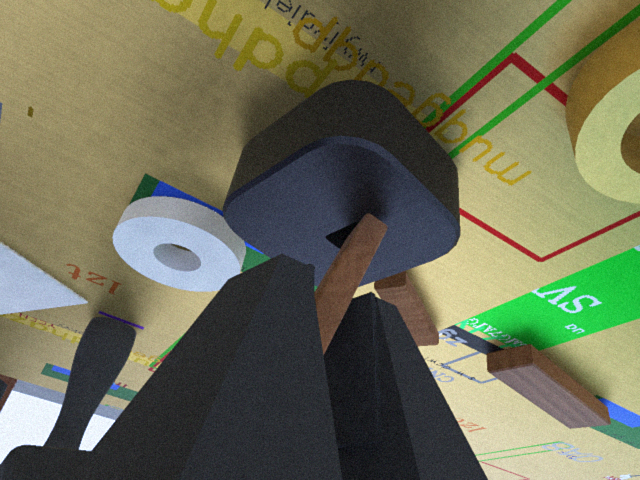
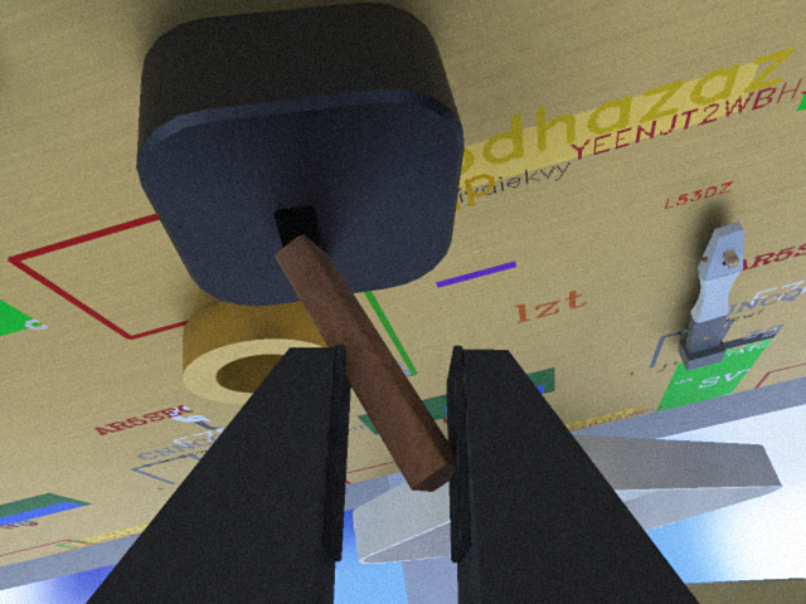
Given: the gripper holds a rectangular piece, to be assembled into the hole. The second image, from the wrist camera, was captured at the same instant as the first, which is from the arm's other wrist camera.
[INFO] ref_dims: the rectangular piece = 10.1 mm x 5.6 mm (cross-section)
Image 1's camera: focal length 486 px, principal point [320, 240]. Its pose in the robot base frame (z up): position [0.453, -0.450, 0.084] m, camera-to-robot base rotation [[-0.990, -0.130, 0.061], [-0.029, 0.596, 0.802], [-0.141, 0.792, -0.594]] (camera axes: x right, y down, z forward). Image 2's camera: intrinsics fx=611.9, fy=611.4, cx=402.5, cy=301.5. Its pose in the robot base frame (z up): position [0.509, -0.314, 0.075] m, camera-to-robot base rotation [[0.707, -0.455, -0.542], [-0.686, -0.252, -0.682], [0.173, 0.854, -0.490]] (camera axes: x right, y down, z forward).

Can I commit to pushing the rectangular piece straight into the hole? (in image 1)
No. Tilt the rectangular piece's rear end 14.7° right and 14.4° to the far side, pivoting on its tip. Turn it 23.0° clockwise, as seen from its rear end. Shift the rectangular piece 3.6 mm left and 3.5 mm to the far side. Then push it straight in.

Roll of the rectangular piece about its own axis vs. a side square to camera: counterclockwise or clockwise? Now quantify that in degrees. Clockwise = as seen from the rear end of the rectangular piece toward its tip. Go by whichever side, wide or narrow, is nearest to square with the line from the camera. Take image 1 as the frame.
8.0° clockwise

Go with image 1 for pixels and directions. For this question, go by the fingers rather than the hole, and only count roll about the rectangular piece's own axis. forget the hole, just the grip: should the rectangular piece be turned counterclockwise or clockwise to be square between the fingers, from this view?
clockwise

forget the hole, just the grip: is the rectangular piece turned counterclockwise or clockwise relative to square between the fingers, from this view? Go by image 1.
counterclockwise
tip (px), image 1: [366, 233]
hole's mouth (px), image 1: [349, 235]
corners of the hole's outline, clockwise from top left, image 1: [323, 236], [359, 220], [376, 234], [340, 250]
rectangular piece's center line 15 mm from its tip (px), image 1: [342, 277]
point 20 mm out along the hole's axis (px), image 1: [339, 314]
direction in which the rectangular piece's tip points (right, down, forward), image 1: [0.38, -0.57, 0.73]
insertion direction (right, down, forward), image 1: [0.14, -0.79, 0.59]
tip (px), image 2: [303, 257]
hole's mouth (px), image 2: [298, 229]
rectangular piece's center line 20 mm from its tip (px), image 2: [365, 357]
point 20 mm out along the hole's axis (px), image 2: [312, 348]
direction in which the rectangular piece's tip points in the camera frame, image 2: [-0.51, -0.74, 0.44]
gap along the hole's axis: 1.6 mm
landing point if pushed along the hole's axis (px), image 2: [302, 249]
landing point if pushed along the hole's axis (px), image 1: [367, 228]
